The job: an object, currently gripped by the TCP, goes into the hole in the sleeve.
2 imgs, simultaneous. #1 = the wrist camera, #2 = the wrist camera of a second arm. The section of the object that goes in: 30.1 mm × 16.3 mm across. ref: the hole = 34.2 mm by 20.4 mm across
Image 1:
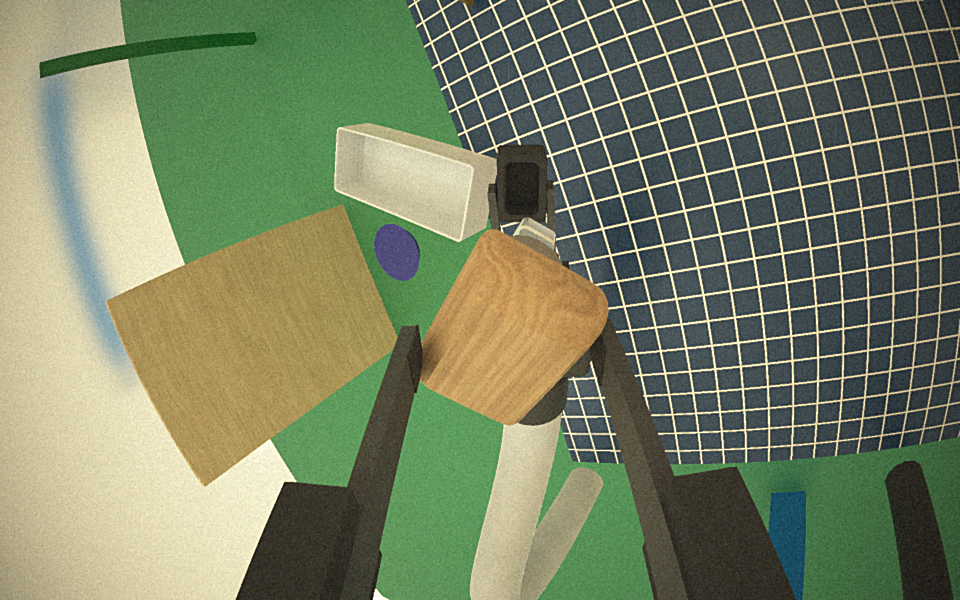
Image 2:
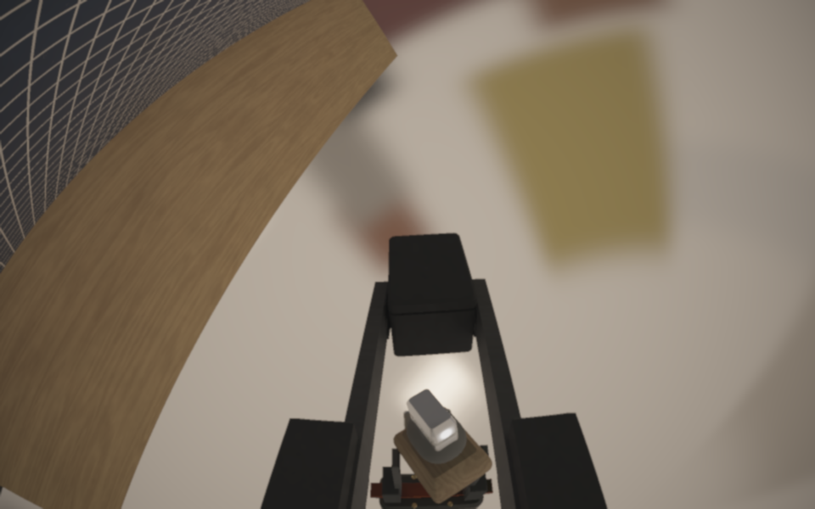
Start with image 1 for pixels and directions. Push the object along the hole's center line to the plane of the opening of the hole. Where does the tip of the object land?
(523, 192)

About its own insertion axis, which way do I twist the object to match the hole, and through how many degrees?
Counterclockwise, through 28 degrees.

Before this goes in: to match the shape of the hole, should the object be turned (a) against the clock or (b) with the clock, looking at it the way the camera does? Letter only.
a

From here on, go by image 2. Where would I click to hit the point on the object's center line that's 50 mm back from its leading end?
(439, 445)

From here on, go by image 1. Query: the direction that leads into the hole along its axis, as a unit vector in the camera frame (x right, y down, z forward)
[0.07, -0.57, 0.82]

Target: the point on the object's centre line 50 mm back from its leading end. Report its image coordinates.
(511, 307)

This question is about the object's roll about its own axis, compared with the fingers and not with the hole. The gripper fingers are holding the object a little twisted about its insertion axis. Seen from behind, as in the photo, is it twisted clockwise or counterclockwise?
Clockwise

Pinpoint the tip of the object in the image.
(526, 245)

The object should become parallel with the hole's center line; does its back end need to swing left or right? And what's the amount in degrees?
right, 7°

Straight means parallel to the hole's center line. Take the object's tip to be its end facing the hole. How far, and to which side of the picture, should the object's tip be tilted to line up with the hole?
7° to the left

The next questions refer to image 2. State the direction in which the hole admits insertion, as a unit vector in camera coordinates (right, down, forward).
[-0.05, -0.83, -0.55]

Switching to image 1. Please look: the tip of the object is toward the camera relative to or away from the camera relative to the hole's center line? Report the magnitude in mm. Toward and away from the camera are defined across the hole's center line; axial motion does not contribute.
away, 1.6 mm

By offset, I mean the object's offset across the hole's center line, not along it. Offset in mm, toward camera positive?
-1.6 mm

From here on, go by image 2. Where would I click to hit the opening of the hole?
(429, 315)

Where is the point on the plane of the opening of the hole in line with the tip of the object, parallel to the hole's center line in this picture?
(428, 318)

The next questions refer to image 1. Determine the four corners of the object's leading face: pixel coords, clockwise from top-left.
(526, 216), (552, 231), (525, 271), (500, 258)

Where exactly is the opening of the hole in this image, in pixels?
(522, 189)

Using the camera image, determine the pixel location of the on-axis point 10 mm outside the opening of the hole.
(522, 195)

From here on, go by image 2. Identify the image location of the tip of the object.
(429, 408)

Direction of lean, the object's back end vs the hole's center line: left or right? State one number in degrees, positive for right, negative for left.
7
